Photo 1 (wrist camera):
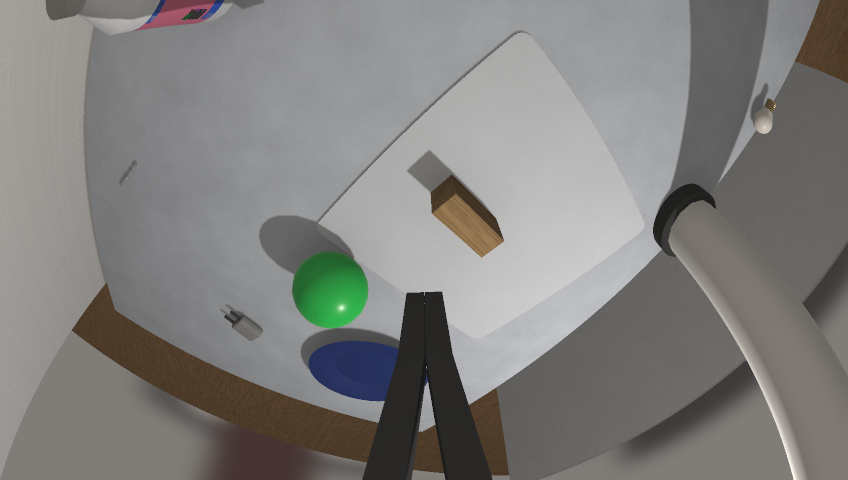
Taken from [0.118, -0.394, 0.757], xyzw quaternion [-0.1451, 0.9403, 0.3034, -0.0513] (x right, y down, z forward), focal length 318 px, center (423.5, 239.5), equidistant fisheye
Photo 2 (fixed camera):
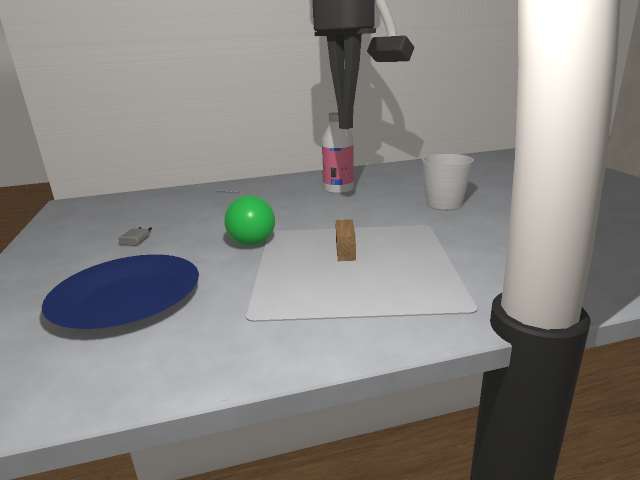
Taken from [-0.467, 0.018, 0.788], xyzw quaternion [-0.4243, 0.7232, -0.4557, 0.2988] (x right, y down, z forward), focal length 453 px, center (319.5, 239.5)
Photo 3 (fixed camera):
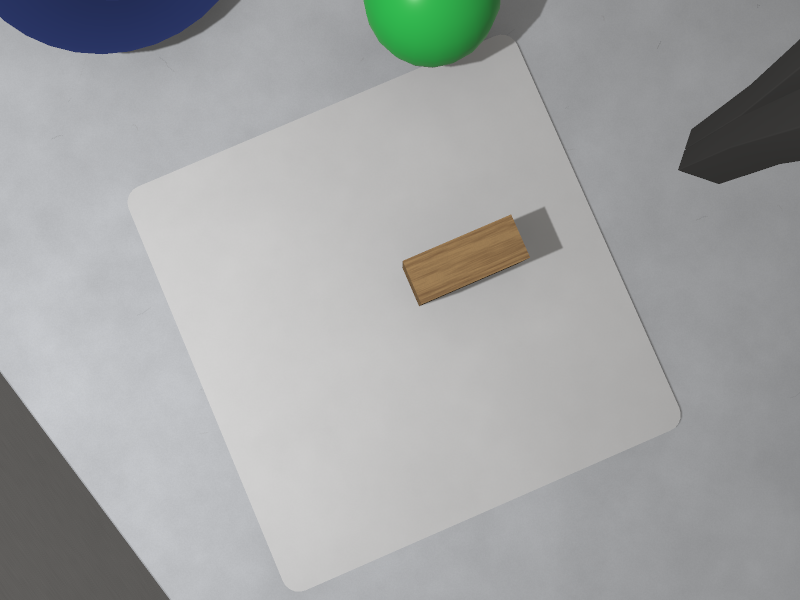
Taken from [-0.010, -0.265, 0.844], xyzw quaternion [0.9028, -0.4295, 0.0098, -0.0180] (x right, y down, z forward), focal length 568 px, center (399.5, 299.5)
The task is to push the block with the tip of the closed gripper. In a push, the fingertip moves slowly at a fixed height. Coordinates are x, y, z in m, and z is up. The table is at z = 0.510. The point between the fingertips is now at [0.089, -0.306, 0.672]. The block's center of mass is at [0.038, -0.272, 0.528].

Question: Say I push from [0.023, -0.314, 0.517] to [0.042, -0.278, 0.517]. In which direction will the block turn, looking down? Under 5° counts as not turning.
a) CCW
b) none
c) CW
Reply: a
